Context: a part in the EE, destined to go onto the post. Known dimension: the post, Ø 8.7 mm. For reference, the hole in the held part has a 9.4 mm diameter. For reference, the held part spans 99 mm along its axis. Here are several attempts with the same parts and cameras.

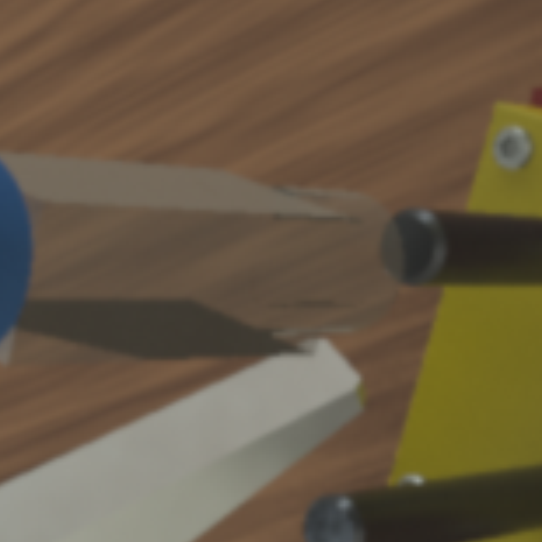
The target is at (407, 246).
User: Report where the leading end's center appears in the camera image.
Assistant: (348, 261)

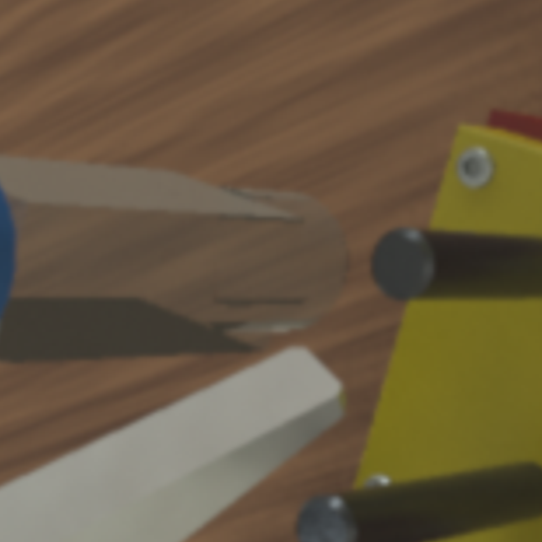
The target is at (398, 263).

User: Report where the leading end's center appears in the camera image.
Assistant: (291, 261)

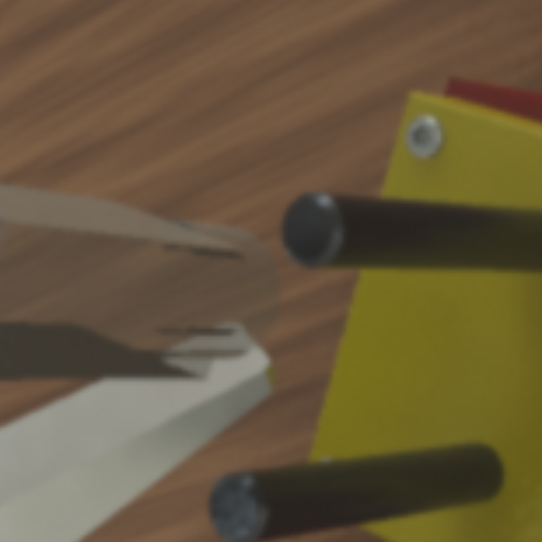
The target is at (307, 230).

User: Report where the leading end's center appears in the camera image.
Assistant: (223, 293)

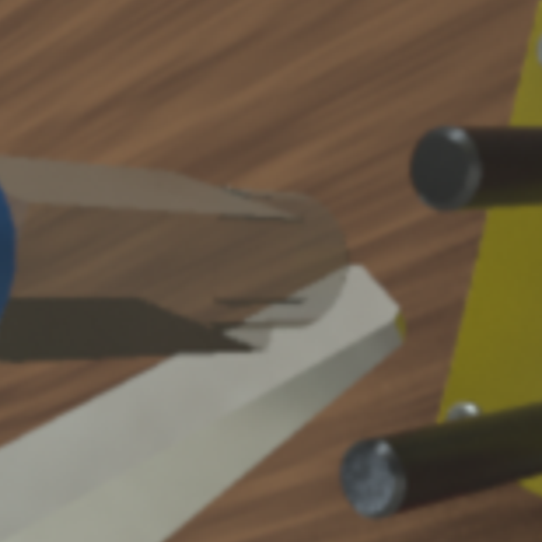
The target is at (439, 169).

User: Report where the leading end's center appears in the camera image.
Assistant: (291, 261)
